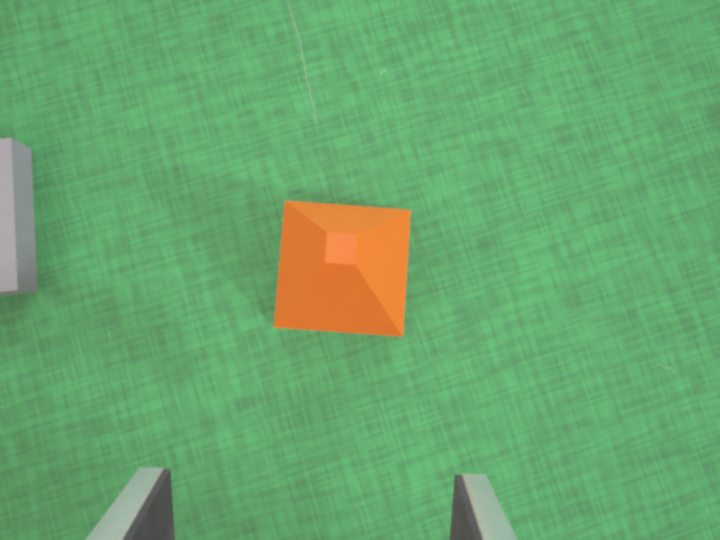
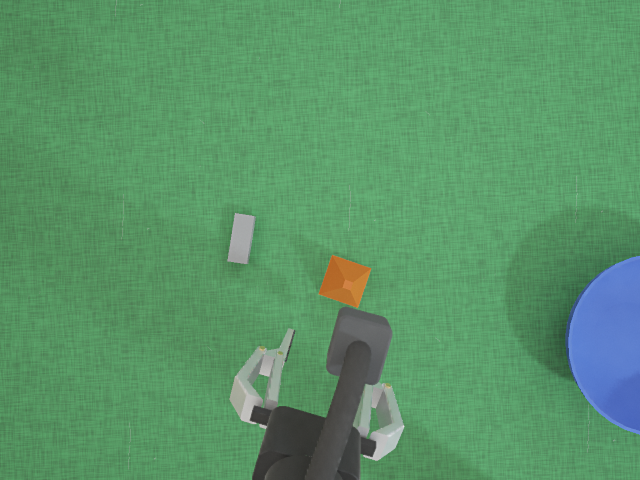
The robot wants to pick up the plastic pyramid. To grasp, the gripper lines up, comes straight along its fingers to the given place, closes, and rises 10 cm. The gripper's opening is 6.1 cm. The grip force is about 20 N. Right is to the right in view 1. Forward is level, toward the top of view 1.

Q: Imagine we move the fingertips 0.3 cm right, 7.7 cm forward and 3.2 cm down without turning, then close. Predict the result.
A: It's held firmly, and lifts cleanly.

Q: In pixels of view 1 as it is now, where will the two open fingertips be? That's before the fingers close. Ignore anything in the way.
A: (229, 195) and (436, 201)

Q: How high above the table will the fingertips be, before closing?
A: 2.7 cm
